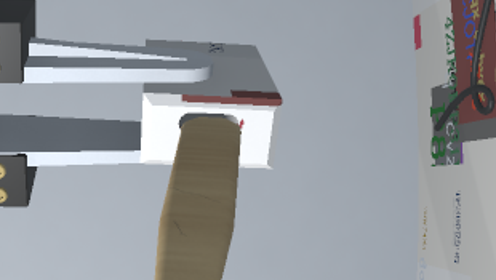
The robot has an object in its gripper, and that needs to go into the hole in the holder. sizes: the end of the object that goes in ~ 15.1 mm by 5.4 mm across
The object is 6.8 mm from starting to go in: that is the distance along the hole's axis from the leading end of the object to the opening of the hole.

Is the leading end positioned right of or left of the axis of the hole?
Right
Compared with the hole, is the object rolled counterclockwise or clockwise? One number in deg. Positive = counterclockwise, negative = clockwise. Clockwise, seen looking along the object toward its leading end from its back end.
3
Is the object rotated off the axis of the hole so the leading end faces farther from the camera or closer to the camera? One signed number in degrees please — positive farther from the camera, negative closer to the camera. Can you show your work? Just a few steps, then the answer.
Leading end at (212, 122)
50 mm back along its center line: (192, 247)
If it were straight, that would be at (233, 229)
The difference has a component of 12.4 px farther from the camera
At about 4.31 px/mm, that's 12.4 / 4.31 = 2.9 mm
Its back end leans asin(2.9 / 50) = 3° that way, so its leading end points closer to the camera
Answer: -3
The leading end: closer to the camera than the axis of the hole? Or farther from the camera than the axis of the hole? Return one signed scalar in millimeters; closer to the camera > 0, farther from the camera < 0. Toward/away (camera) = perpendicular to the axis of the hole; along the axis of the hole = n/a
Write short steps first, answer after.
Leading end at (212, 122), hole at (209, 124)
Gap along the axis ≈ 6.8 mm
Pushed straight in, it lands at (210, 112)
Its miss has a component of 11.5 px closer to the camera
Scale that way ≈ 3.41 px/mm
Offset = 11.5 / 3.41 = 3.4 mm
Answer: 3.4
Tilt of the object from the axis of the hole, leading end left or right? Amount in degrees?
Right, 10°
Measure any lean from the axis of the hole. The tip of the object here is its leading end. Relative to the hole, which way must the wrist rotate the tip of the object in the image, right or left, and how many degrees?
Left, 10 degrees
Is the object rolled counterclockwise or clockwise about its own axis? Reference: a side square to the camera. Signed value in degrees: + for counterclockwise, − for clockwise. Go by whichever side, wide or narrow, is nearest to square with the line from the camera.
6
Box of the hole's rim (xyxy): [178, 112, 239, 136]
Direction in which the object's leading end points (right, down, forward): [0.12, -0.49, 0.86]
